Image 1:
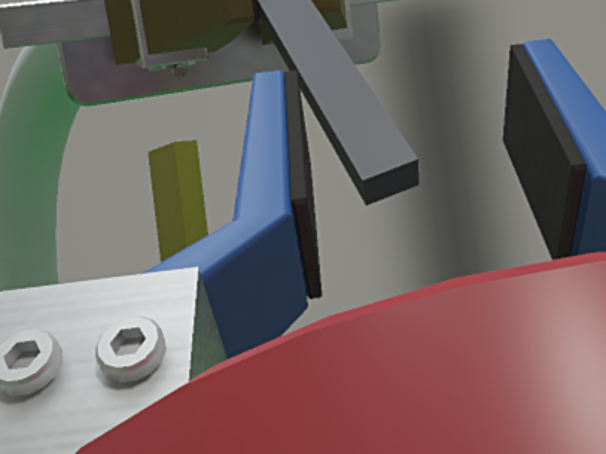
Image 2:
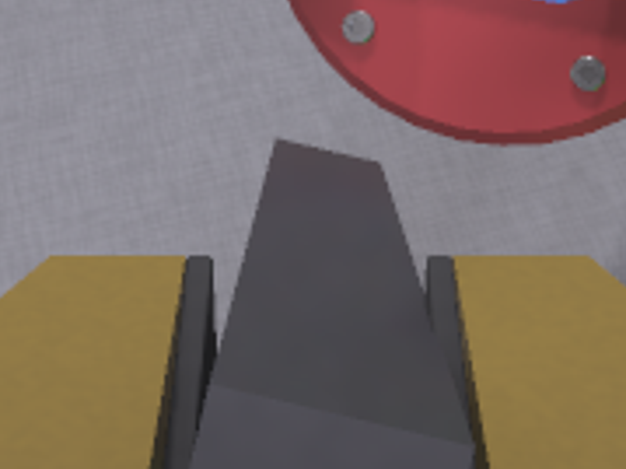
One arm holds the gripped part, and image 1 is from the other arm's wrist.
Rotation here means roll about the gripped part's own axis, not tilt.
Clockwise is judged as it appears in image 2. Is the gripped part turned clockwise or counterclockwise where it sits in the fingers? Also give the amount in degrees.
13° clockwise
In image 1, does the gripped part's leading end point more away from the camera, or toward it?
toward
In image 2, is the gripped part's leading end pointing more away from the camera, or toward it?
away
